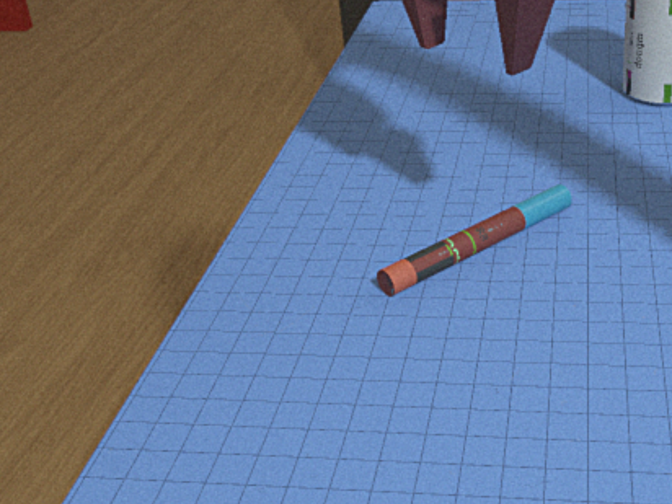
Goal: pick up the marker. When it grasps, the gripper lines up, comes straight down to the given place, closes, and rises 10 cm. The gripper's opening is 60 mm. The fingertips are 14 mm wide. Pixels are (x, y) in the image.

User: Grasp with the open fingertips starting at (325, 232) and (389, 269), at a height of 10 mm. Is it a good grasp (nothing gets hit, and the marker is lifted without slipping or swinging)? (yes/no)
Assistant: no
